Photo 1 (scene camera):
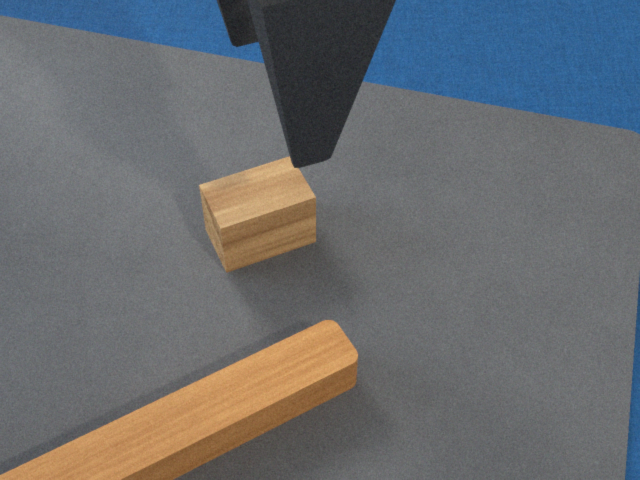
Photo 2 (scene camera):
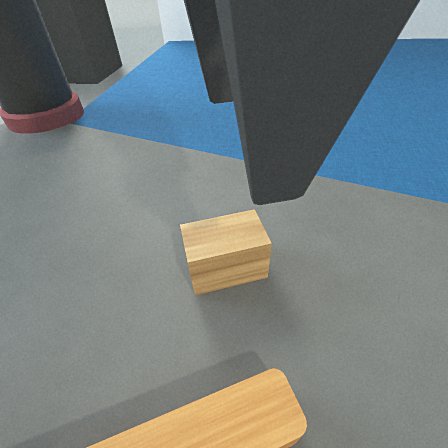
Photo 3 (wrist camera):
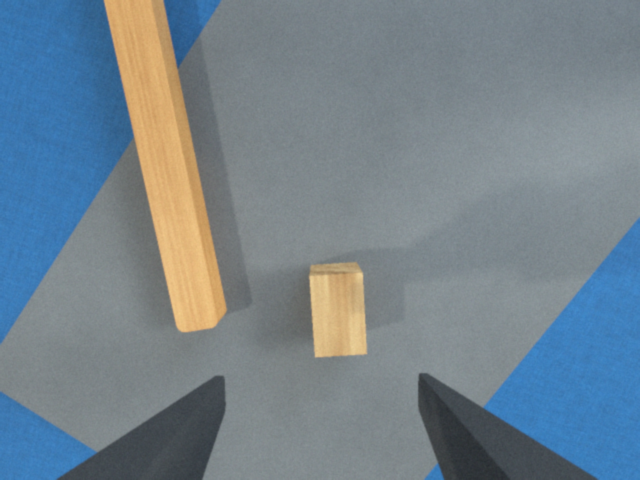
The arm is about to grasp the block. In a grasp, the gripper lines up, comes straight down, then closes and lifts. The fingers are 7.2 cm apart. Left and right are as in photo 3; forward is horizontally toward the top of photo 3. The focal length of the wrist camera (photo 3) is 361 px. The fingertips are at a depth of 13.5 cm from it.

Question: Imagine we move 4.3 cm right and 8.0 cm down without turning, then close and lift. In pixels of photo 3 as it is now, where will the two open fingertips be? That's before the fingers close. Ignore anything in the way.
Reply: (333, 319) and (454, 318)

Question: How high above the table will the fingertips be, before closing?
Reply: 1.2 cm

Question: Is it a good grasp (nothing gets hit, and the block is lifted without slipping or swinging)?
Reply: No.
